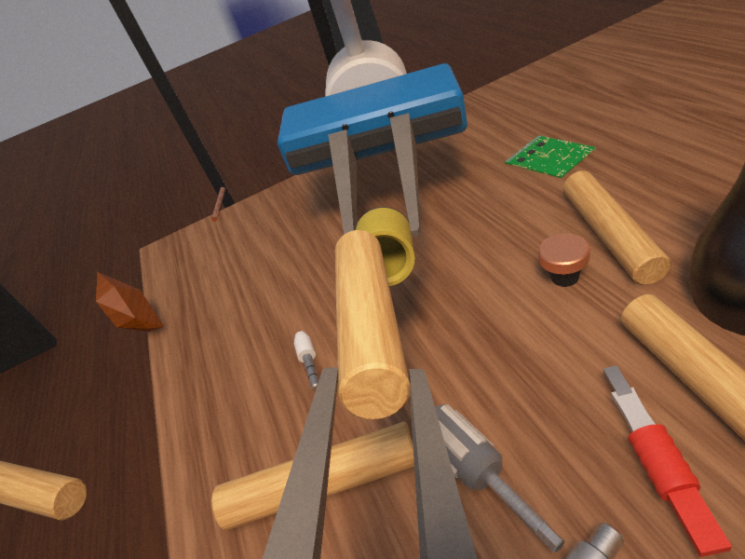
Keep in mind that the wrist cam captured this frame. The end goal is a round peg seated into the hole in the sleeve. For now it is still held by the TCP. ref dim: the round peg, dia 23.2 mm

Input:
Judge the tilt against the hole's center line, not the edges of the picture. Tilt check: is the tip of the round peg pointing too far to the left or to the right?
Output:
left
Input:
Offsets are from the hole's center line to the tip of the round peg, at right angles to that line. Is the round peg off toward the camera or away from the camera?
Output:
toward the camera
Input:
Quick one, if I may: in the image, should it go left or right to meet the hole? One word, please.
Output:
right
